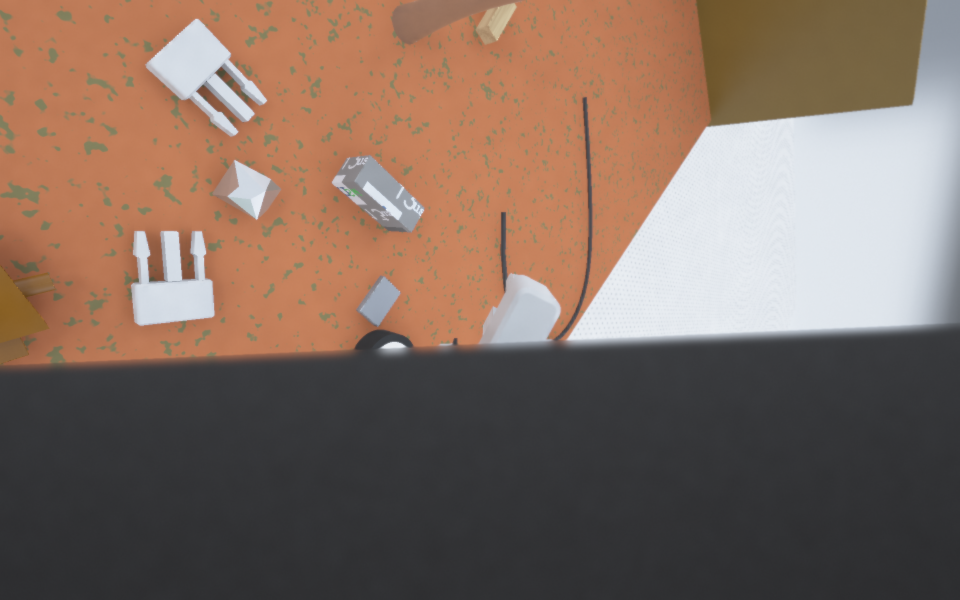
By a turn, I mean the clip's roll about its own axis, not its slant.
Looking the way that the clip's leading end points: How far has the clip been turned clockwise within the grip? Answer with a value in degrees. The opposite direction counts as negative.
30

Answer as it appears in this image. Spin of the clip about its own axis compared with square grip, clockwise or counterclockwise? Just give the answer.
Clockwise

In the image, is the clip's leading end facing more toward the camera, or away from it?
Away

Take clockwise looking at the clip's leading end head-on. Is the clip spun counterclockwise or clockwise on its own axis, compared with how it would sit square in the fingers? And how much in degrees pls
30° counterclockwise

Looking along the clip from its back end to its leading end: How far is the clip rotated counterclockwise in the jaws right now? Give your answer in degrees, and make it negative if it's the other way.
-30
